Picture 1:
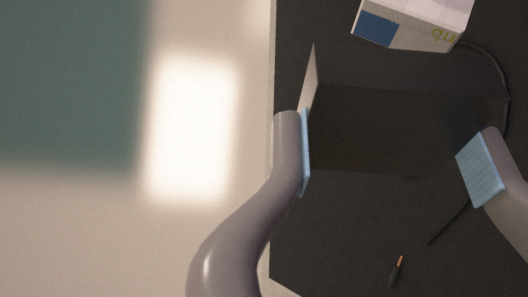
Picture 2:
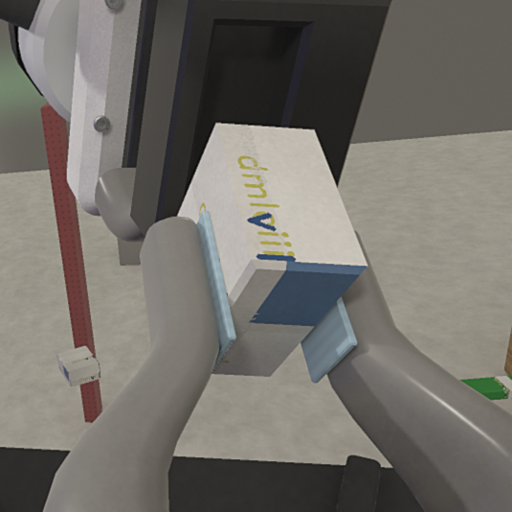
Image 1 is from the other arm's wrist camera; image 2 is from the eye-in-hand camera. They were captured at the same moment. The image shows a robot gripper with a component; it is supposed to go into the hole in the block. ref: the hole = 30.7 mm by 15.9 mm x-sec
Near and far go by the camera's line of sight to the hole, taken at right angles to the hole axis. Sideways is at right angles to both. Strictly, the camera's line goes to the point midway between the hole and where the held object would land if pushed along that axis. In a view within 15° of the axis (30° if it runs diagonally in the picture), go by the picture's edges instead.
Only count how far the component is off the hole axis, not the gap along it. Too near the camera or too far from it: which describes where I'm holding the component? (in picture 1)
Too near the camera.
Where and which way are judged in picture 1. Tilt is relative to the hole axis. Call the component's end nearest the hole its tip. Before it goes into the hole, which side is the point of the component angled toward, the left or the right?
It's angled toward the left.
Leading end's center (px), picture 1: (401, 33)
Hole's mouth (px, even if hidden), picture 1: (372, 84)
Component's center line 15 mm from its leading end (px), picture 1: (414, 5)
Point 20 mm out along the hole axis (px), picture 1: (362, 41)
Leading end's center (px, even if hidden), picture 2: (229, 192)
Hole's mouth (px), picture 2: (244, 117)
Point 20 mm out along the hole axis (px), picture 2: (303, 150)
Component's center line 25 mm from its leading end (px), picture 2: (262, 322)
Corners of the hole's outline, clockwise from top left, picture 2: (218, 25), (306, 28), (267, 196), (188, 197)
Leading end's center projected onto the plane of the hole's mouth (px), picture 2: (196, 164)
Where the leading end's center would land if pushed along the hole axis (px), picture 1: (413, 66)
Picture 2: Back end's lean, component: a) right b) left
b
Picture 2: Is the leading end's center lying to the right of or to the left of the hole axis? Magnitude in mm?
Left, 8.1 mm
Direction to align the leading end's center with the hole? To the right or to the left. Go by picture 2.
Right
